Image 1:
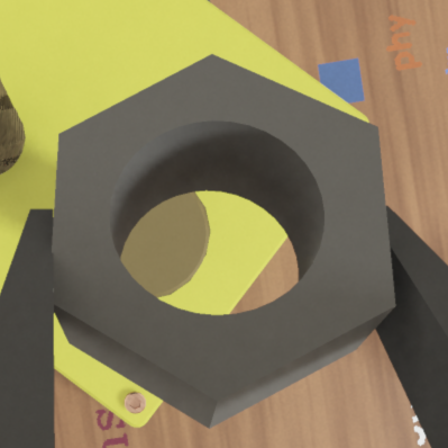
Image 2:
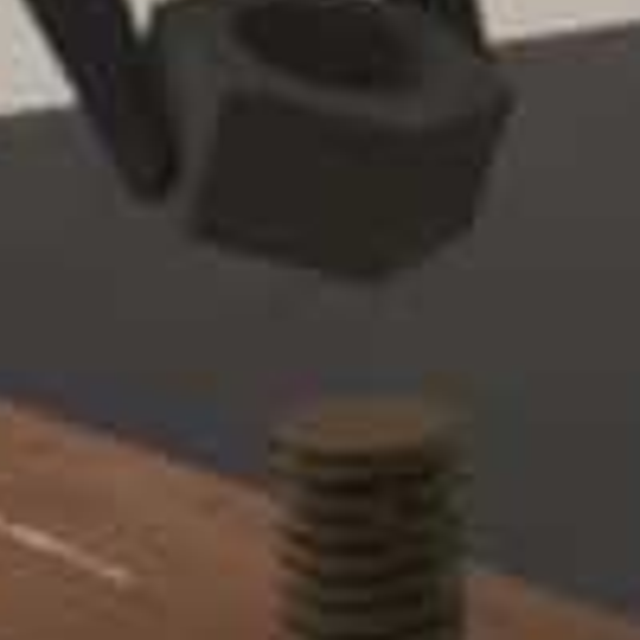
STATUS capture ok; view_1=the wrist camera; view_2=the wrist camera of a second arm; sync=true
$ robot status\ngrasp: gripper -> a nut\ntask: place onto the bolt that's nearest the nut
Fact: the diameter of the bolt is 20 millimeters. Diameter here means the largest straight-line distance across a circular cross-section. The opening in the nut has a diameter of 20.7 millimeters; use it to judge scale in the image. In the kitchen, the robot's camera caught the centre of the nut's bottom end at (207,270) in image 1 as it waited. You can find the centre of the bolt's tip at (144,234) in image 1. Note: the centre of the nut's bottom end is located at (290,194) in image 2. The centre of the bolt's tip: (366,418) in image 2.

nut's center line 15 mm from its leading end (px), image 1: (213,221)
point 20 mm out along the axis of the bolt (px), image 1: (157,232)
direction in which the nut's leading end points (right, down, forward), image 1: [0.15, 0.35, 0.92]
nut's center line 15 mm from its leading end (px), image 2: (327,63)
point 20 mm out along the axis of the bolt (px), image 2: (362,228)
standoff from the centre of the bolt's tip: 24 mm
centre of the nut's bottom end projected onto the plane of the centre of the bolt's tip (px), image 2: (297,416)
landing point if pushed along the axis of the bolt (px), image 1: (181,265)
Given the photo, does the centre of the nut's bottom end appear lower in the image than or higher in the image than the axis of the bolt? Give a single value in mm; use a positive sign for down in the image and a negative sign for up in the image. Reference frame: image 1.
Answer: 5
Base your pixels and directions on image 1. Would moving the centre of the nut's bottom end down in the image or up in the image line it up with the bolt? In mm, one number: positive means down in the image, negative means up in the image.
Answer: -5
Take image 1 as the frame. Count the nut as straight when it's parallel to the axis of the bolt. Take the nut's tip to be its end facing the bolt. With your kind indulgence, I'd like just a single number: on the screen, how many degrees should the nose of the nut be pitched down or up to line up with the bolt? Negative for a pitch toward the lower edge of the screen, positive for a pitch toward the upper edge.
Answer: +21°
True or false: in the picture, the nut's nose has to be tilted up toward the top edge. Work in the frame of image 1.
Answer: True
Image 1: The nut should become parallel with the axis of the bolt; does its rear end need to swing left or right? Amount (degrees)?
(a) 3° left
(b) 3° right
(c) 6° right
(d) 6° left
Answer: c
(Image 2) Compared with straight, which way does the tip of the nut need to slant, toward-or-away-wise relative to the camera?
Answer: Toward the camera
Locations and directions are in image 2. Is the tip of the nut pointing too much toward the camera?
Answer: No
